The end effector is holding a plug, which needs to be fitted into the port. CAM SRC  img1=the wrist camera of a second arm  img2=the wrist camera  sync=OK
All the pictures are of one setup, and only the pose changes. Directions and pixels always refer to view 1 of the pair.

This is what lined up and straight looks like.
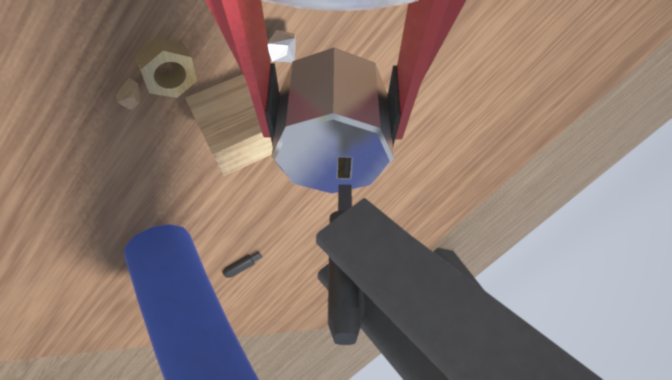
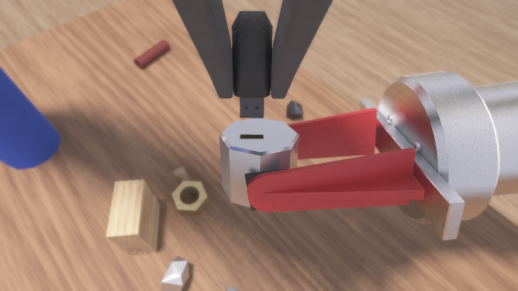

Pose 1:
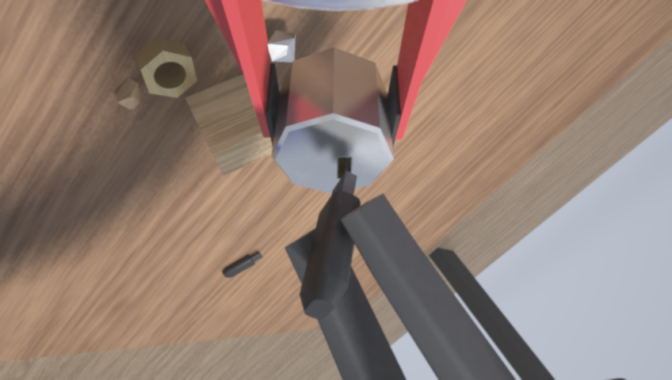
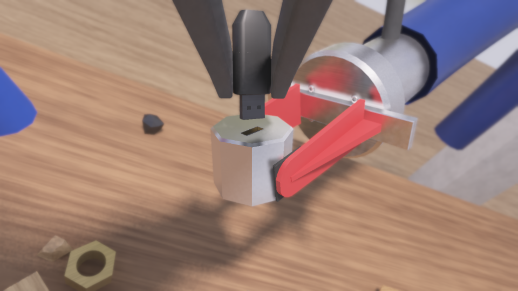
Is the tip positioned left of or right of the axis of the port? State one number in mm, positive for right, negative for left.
0.0
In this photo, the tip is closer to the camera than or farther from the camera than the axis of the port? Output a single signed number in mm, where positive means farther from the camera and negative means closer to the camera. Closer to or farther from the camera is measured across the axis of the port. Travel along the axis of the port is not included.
0.0
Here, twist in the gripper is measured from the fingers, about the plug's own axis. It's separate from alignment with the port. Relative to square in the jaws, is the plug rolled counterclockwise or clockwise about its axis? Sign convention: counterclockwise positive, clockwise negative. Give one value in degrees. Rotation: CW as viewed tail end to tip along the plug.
22.8
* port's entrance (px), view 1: [344, 168]
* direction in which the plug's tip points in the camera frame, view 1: [0.15, -0.71, 0.69]

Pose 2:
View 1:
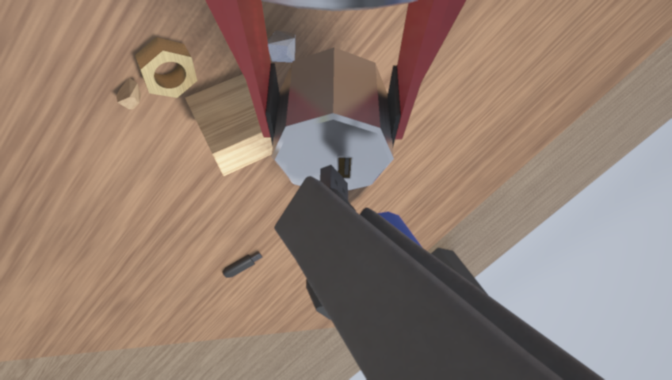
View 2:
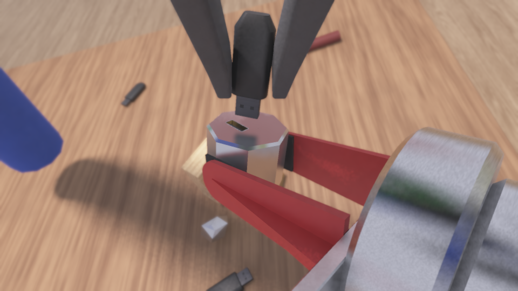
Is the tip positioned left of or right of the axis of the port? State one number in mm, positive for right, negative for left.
-3.5
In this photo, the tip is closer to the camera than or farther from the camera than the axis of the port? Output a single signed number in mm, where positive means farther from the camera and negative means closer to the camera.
-3.6
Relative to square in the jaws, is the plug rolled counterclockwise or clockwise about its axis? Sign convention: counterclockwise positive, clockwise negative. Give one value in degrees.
-13.6
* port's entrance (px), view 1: [344, 168]
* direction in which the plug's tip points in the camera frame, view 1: [0.01, -0.79, 0.62]

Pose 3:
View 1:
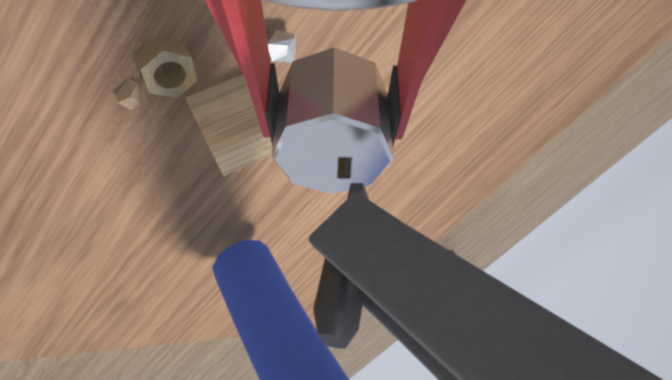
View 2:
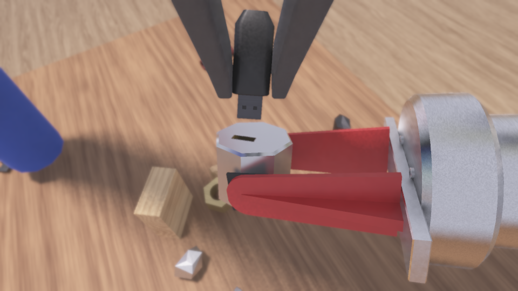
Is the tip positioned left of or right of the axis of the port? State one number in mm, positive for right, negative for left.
5.5
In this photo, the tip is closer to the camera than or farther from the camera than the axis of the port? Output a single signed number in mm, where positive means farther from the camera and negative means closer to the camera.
-4.2
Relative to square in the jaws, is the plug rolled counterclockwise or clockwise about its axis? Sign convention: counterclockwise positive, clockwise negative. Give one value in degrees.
0.3
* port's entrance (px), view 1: [344, 168]
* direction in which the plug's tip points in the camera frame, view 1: [0.19, -0.80, 0.58]
